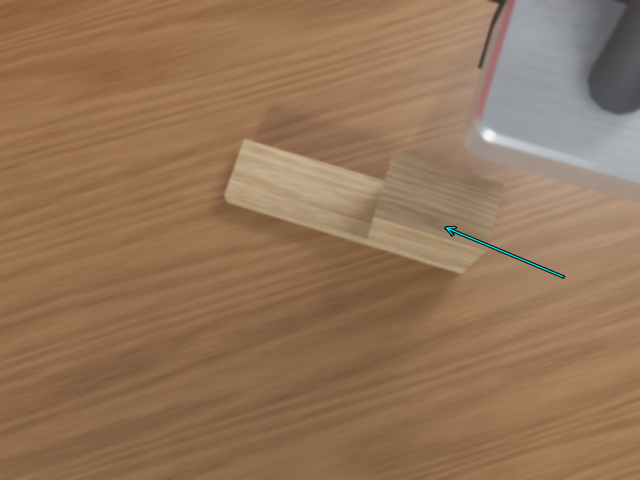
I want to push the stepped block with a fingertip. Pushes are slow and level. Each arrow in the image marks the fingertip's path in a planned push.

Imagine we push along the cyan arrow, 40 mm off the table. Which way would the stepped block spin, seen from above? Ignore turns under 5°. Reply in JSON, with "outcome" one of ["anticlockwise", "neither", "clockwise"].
{"outcome": "neither"}
